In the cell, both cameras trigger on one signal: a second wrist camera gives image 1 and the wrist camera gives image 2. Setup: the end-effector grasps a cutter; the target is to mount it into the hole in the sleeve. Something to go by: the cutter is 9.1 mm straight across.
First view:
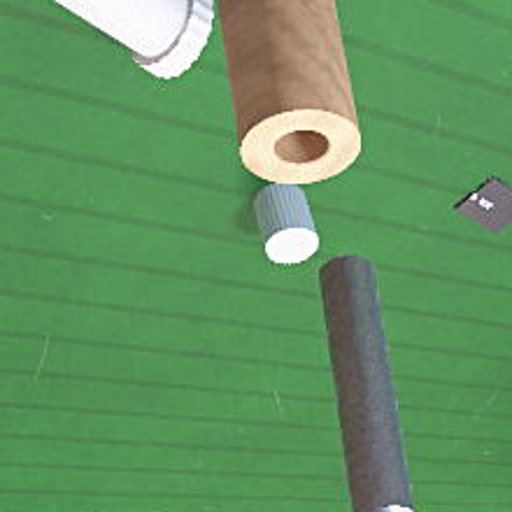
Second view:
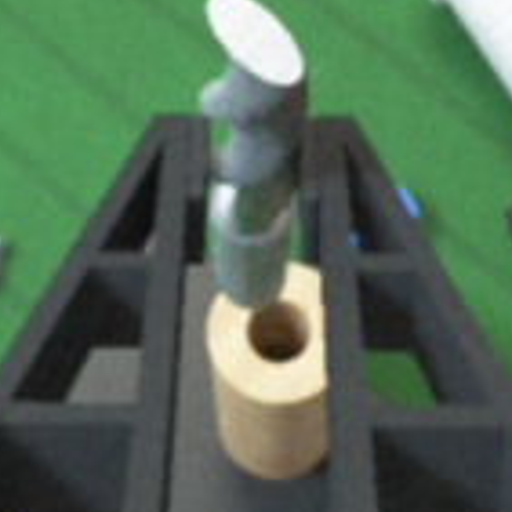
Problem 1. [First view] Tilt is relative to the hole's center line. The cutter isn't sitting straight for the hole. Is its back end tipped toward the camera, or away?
Toward

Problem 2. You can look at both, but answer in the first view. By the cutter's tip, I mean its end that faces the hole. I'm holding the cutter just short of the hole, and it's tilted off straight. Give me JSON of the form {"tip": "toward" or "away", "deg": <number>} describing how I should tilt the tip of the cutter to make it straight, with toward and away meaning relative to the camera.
{"tip": "toward", "deg": 7}
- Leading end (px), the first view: (345, 268)
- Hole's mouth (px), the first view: (301, 148)
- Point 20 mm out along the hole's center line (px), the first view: (320, 254)
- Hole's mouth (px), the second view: (279, 331)
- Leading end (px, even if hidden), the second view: (252, 277)
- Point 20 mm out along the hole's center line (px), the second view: (280, 291)
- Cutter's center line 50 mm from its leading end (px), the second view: (253, 192)
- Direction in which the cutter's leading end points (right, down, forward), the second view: [-0.01, 0.32, 0.95]
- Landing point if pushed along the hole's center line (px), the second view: (253, 324)
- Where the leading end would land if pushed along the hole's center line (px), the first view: (323, 147)
